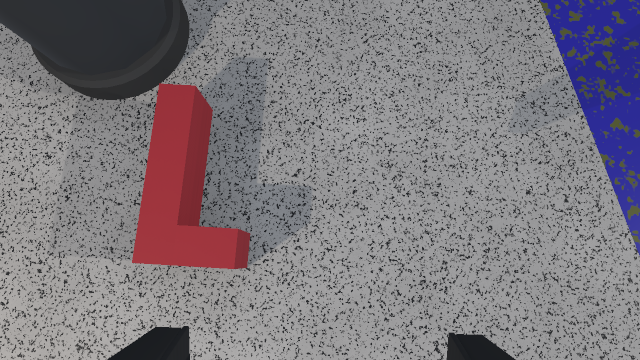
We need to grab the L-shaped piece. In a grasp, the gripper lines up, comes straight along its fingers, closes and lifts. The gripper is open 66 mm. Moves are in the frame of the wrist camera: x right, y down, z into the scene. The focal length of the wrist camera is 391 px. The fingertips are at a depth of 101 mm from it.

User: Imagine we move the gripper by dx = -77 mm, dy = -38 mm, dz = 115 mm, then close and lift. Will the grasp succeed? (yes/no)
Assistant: yes
